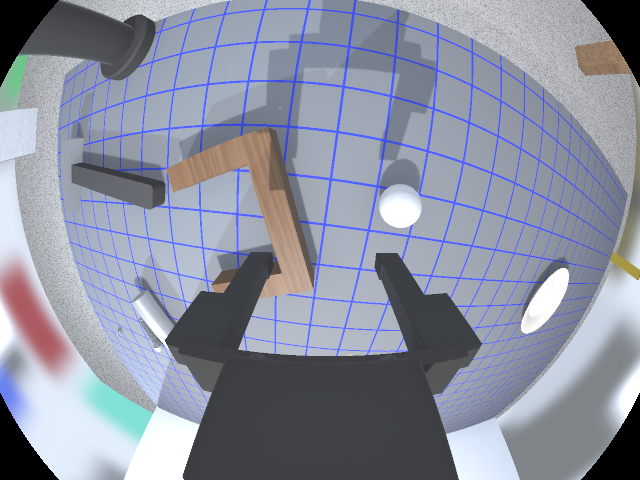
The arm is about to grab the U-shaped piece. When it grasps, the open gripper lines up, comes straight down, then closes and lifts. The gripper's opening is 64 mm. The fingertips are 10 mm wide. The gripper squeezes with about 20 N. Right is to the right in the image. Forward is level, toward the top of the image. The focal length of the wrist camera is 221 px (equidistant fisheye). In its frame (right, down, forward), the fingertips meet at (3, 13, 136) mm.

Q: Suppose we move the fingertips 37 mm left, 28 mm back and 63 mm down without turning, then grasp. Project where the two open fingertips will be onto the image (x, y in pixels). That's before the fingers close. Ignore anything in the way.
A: (252, 254) and (318, 255)

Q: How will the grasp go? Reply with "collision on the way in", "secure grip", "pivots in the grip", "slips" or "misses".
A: secure grip

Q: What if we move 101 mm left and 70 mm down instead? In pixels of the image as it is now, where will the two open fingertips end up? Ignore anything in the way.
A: (195, 225) and (251, 224)

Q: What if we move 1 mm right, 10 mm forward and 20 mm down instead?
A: (279, 233) and (371, 233)
